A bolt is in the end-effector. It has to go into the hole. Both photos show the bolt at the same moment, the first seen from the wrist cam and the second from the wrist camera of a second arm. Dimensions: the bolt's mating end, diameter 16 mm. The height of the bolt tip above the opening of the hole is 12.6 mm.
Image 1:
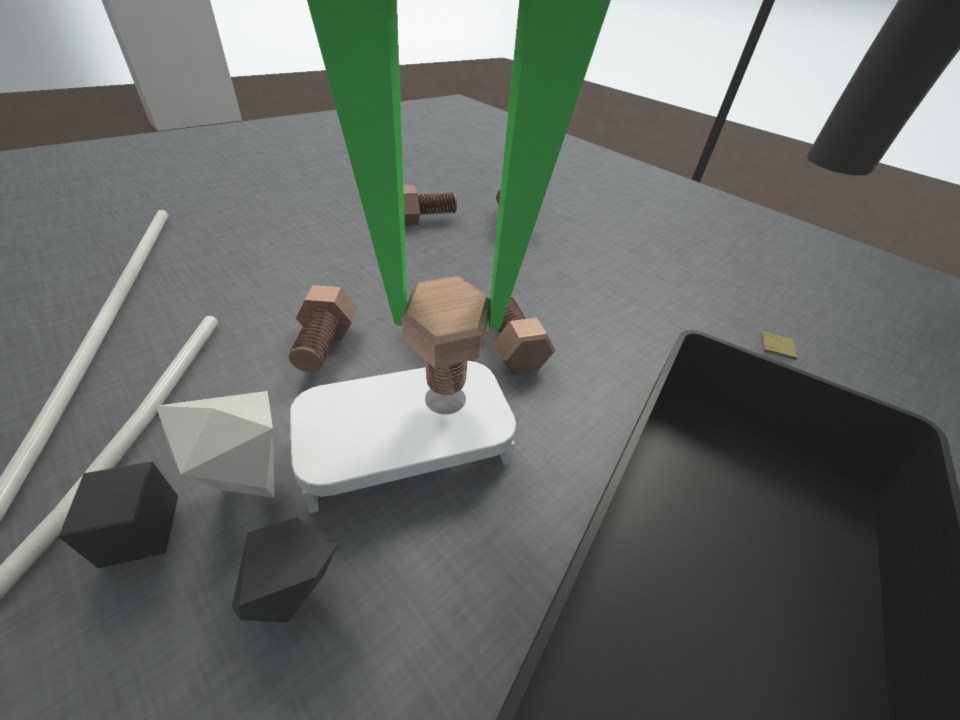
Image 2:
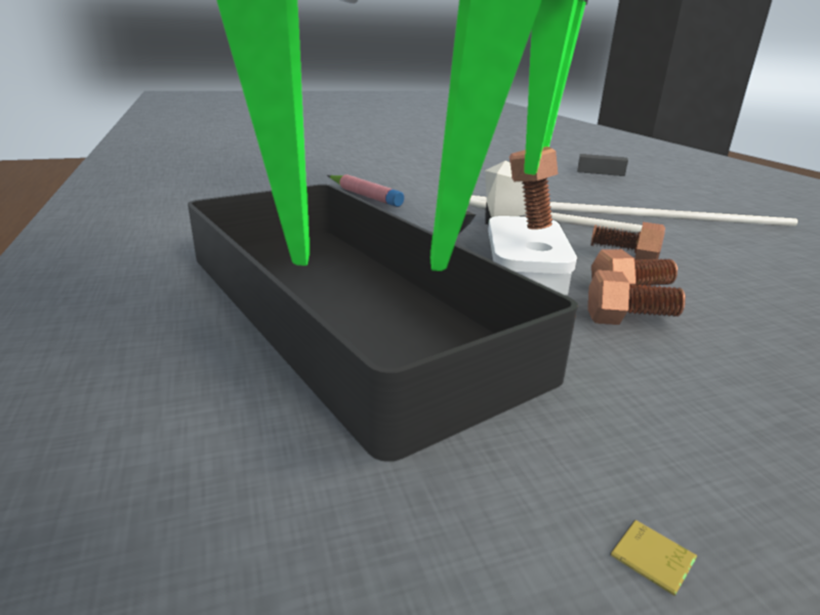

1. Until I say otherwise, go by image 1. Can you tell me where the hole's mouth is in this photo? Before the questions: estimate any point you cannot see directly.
[445, 398]
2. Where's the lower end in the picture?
[446, 378]
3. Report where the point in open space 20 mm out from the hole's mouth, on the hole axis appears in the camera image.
[446, 363]
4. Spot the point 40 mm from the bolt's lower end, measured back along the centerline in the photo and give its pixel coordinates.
[447, 314]
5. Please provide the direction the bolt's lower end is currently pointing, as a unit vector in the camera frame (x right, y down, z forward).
[-0.07, 0.54, 0.84]
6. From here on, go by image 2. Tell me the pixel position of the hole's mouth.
[538, 246]
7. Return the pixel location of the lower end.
[539, 226]
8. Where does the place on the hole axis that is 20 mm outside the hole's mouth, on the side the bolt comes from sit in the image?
[543, 214]
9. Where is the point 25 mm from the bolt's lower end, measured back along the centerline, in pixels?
[535, 185]
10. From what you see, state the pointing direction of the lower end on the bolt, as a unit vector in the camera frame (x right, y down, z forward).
[0.19, 0.92, 0.35]
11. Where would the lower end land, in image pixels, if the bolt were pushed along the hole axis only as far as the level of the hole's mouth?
[537, 246]
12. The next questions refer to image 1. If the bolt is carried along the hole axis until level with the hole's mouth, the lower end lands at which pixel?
[445, 400]
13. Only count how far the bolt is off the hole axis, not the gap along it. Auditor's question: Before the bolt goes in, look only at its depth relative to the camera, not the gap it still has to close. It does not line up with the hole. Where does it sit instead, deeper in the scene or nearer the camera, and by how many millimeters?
Nearer the camera, 1.0 mm
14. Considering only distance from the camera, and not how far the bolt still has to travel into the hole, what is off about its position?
It is too close to the camera
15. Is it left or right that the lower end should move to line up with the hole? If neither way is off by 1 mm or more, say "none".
none
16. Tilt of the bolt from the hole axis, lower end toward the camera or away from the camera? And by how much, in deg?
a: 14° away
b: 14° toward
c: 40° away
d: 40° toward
a
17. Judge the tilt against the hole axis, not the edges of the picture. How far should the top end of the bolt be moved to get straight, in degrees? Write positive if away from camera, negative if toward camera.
+14°
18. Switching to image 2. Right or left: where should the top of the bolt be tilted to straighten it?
right
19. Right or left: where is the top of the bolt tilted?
left
